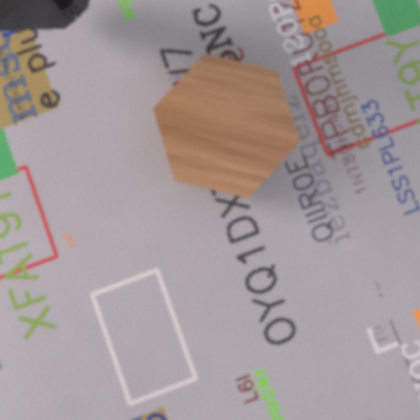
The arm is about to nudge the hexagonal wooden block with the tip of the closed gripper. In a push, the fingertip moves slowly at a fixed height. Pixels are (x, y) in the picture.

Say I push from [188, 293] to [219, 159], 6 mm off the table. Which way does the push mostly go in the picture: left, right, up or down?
up

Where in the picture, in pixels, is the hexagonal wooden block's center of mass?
[226, 126]

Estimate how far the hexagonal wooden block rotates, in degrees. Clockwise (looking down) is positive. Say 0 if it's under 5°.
0
